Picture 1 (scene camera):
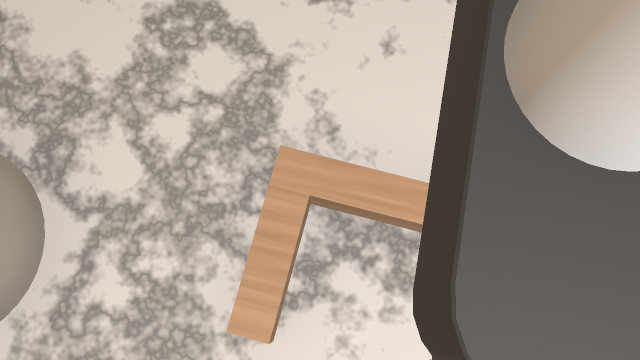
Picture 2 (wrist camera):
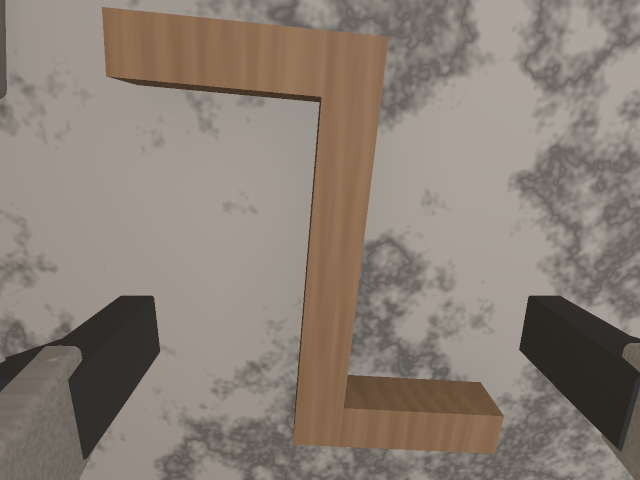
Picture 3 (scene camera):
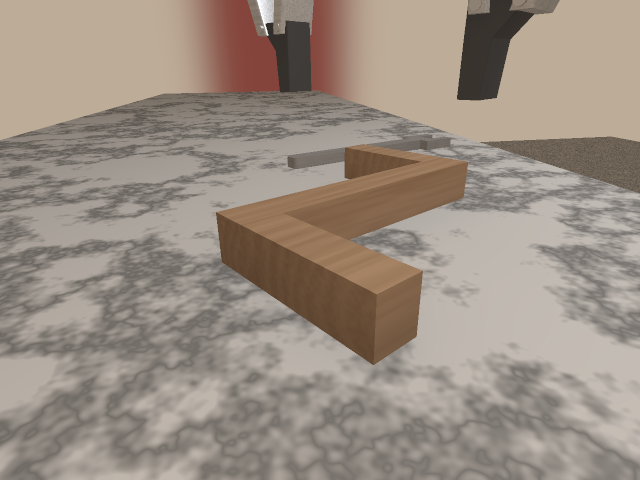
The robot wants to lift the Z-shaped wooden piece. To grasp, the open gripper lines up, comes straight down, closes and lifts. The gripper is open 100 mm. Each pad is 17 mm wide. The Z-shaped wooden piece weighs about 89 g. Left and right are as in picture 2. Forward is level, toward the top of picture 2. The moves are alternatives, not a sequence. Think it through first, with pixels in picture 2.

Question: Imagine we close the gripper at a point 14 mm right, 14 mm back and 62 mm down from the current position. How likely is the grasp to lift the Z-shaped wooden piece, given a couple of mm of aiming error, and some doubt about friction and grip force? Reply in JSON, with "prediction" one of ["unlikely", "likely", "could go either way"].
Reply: Open fingertips: (246, 283) and (472, 283)
Their height above the table: 5 mm
Way in: clear.
The fingers overlap it by 19 mm from their tips.
Width at the pads: 20 mm
Once gripped, the pads press on it head-on.
Weight: about 89 g
Center of mass: (331, 260), 13 mm horizontally from the middle of where it's gripped
The pads can hold that.
Answer: {"prediction": "likely"}

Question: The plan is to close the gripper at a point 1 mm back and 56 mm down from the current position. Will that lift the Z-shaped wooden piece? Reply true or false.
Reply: Open fingertips: (210, 259) and (450, 260)
Their height above the table: 11 mm
Way in: clear.
The fingers overlap it by 12 mm from their tips.
Width at the pads: 21 mm
Once gripped, the pads press on it head-on.
Weight: about 89 g
Center of mass: (331, 260), 0 mm horizontally from the middle of where it's gripped
The pads can hold that.
Answer: true

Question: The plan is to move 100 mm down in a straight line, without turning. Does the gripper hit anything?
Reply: Path of the gripper's tip: (343, 324) to (326, 231)
Height above the table: 67 mm to -33 mm
After 69 mm, a finger hits the table at (213, 230).
Answer: Yes.

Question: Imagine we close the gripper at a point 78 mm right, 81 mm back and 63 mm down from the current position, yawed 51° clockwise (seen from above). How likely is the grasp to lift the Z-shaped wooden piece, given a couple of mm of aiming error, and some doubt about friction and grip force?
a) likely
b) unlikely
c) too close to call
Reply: Open fingertips: (429, 338) and (533, 469)
Their height above the table: 4 mm
Way in: clear.
The fingers overlap it by 20 mm from their tips.
They meet a corner or a slope.
That's too steep for friction to hold.
Answer: b
